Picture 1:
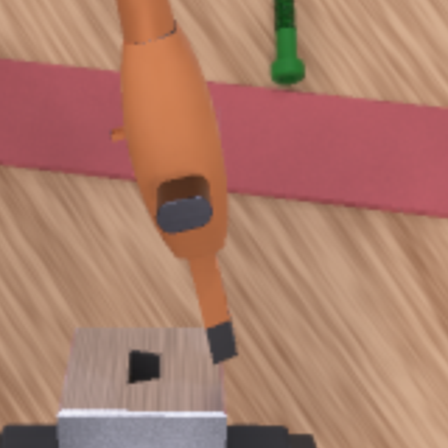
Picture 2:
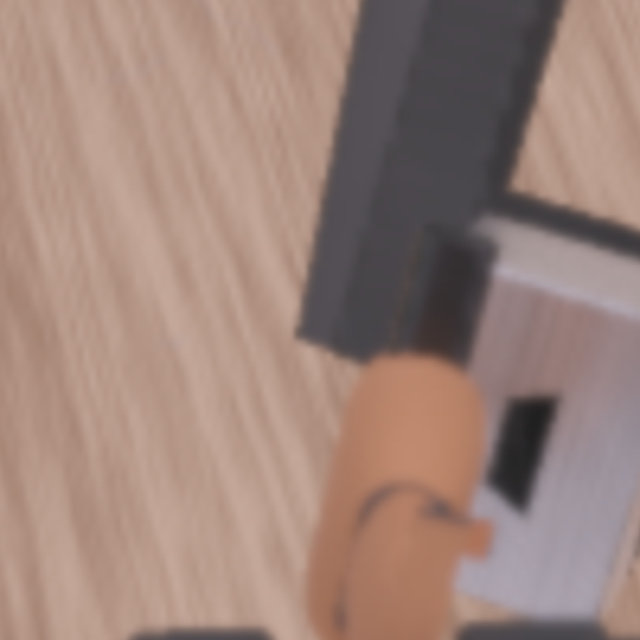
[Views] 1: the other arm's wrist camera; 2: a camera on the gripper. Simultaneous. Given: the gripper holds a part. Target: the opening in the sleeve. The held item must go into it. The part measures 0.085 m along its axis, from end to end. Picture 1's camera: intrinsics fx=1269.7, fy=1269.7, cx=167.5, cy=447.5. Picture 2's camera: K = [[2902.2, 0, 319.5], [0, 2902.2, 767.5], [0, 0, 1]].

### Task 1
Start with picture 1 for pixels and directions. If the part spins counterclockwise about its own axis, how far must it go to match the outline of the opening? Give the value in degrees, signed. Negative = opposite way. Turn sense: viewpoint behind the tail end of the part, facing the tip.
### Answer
-0.9
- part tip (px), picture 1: (224, 348)
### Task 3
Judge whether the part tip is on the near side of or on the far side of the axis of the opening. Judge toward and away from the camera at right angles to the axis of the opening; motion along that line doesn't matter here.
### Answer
near side
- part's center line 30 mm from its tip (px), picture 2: (392, 557)
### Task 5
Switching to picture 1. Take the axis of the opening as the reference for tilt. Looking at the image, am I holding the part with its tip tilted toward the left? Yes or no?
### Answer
No
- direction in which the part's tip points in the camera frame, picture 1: [0.23, 0.87, 0.44]
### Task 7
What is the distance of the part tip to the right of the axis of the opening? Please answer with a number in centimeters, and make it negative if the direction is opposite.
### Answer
0.83
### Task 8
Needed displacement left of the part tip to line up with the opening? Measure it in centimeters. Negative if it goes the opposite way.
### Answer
0.83
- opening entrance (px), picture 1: (144, 366)
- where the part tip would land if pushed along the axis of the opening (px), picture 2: (409, 380)
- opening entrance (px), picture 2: (519, 449)
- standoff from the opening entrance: 0.30 cm
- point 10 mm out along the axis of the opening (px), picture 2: (488, 490)
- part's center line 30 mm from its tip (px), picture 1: (155, 57)
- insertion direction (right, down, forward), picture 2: [0.26, -0.36, 0.90]
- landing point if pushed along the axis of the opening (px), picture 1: (224, 374)
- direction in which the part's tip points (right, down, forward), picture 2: [0.04, -0.43, 0.90]
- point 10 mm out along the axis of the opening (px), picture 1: (143, 276)
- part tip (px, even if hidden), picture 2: (398, 391)
